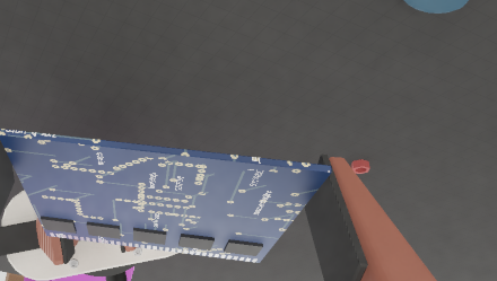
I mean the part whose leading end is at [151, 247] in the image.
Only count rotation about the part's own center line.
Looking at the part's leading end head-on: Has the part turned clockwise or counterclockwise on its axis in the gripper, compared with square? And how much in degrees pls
2° counterclockwise
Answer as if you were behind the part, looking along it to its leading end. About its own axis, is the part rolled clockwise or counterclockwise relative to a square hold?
clockwise
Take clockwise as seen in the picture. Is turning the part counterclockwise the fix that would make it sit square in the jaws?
yes
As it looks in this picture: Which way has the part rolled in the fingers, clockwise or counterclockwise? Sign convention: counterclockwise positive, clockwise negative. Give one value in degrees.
-2
